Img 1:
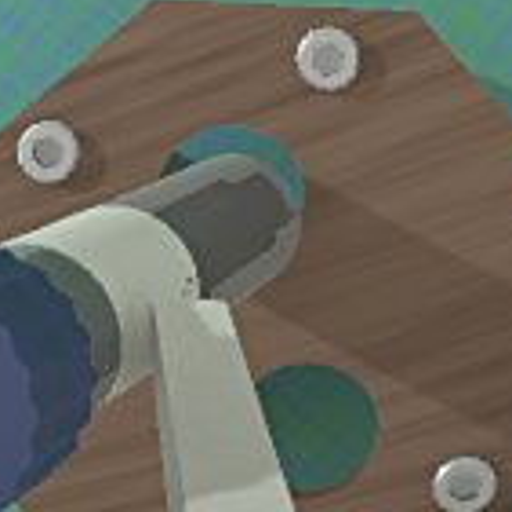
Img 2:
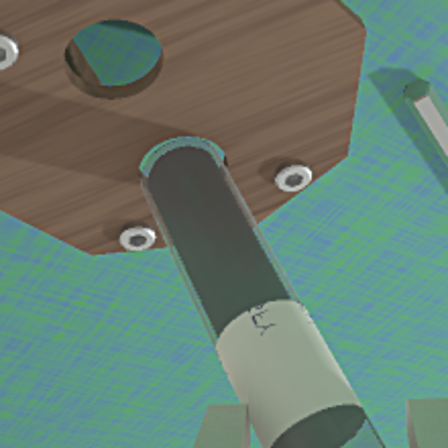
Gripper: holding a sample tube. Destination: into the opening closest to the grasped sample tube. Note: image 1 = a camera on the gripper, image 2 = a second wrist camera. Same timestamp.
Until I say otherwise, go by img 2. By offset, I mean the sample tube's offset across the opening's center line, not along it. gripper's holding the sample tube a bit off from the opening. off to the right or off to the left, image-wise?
to the left
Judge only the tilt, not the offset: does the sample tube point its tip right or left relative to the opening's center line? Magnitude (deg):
12 degrees left
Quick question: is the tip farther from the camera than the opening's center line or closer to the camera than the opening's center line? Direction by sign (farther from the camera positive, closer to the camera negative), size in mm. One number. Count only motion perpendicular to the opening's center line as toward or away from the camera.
-2.2
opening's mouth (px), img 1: (229,197)
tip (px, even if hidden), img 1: (237,220)
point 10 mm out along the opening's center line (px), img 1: (223,211)
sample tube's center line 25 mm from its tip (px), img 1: (161,264)
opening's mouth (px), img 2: (183,169)
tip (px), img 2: (178,167)
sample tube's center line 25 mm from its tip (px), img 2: (232,275)
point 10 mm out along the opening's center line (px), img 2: (190,212)
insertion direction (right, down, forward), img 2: [-0.25, -0.69, 0.68]
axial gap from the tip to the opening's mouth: 1.5 mm
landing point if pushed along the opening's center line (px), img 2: (177,161)
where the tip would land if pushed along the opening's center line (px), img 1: (237,217)
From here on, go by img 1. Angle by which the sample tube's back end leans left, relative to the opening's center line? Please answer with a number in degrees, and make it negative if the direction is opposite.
+12
